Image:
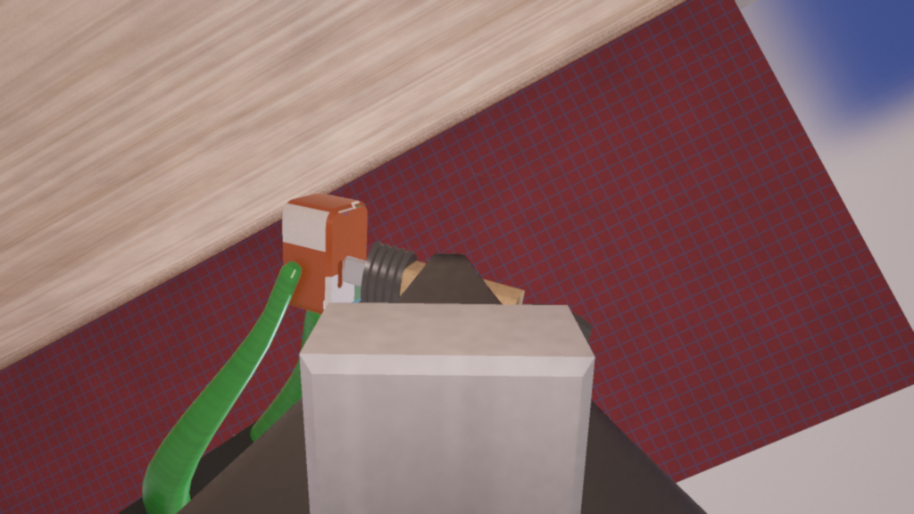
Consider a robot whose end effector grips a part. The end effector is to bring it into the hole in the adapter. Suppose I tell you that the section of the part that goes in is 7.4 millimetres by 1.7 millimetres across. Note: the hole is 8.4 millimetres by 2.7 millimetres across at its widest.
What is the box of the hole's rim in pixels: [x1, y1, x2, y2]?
[337, 260, 343, 288]
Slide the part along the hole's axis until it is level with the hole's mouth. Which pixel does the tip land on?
(329, 264)
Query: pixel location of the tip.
(345, 268)
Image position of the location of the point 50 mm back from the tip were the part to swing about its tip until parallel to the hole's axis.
(520, 313)
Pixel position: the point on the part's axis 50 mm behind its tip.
(525, 320)
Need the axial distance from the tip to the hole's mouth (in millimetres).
5.3 mm
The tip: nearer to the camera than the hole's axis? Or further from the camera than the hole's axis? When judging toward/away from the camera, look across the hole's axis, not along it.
nearer
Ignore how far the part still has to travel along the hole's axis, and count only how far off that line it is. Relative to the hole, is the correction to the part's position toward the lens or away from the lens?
Away from the lens
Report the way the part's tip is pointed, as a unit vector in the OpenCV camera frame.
[-0.93, -0.25, 0.26]
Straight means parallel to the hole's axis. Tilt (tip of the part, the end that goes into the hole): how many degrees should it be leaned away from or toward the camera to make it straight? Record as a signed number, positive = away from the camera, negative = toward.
8.0°
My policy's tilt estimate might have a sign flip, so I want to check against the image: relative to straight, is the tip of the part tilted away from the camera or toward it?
The tip is tilted toward the camera.
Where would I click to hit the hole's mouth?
(340, 274)
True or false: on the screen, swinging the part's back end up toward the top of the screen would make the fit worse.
False
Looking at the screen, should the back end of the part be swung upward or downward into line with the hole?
upward
